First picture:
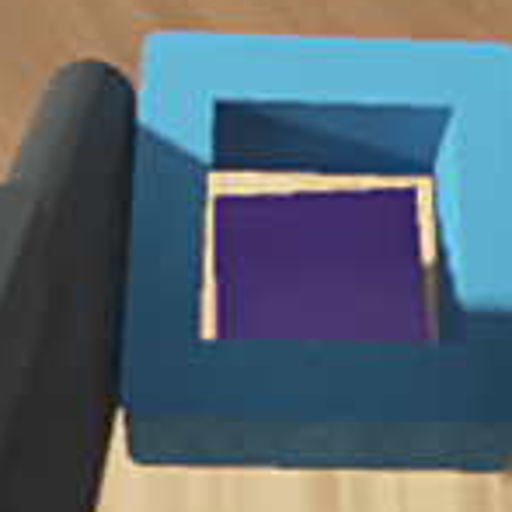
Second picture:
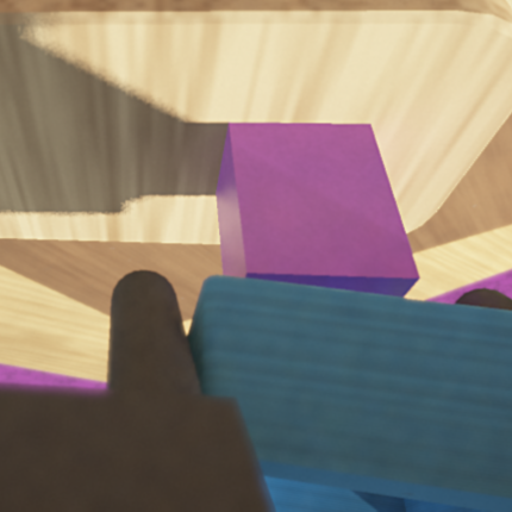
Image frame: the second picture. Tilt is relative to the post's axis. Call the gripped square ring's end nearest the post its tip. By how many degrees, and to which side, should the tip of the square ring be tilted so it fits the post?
3.7° to the left
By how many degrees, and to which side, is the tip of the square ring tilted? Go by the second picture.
3.7° to the right
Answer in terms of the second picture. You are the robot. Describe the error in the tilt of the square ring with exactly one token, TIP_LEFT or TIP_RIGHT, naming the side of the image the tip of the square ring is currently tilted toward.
TIP_RIGHT
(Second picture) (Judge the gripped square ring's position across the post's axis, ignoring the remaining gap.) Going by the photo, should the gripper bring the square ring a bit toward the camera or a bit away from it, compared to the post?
A bit away from the camera, 1 mm.
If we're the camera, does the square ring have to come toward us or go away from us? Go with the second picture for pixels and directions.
away from us
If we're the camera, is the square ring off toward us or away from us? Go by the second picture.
toward us
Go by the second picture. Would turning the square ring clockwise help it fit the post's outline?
No.
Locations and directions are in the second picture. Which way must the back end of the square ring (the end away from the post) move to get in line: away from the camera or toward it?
Away from the camera
